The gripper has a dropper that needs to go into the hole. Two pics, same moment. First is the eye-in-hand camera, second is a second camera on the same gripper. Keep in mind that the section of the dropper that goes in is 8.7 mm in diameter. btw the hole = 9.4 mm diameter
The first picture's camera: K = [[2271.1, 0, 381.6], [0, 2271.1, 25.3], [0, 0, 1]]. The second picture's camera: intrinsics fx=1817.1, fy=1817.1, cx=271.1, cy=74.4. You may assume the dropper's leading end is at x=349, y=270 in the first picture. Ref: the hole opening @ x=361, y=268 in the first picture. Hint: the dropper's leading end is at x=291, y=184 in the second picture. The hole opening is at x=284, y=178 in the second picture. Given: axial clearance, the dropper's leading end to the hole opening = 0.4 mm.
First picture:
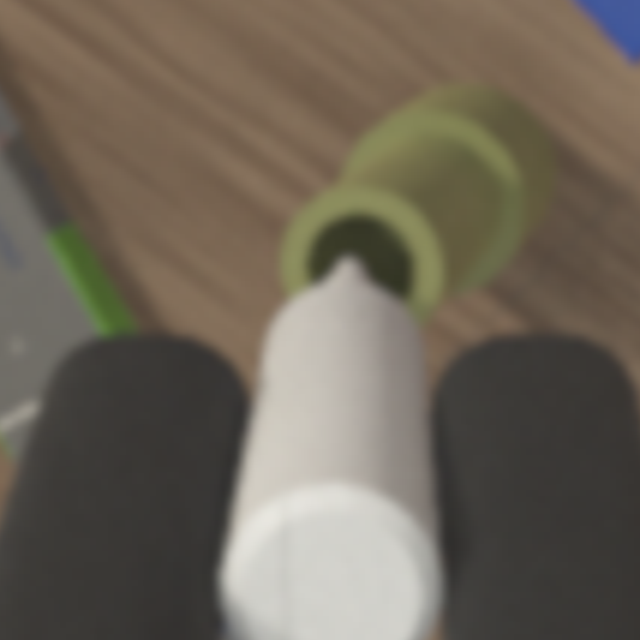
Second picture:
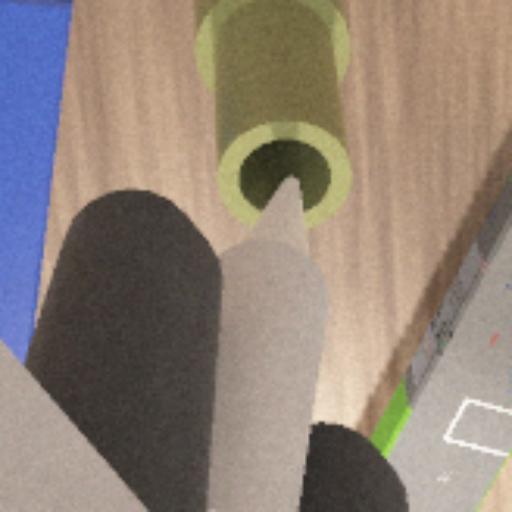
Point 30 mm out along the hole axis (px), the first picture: x=252, y=367
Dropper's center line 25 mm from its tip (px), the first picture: x=345, y=356
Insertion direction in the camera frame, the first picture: [0.24, -0.13, 0.96]
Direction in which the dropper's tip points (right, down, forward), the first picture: [0.00, -0.14, 0.99]
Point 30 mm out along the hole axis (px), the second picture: x=302, y=370
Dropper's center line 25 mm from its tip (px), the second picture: x=266, y=293
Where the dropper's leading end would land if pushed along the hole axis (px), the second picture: x=290, y=182
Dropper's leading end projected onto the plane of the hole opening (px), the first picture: x=351, y=269
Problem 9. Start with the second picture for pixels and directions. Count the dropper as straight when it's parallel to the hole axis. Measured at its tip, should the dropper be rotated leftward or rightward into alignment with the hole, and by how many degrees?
Leftward, 7°
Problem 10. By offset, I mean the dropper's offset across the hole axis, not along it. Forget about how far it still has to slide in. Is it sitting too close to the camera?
No
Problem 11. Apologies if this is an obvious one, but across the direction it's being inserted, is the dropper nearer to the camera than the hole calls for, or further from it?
further
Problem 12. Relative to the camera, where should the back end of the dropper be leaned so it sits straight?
Away from the camera
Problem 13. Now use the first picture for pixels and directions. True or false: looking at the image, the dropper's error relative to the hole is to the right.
False
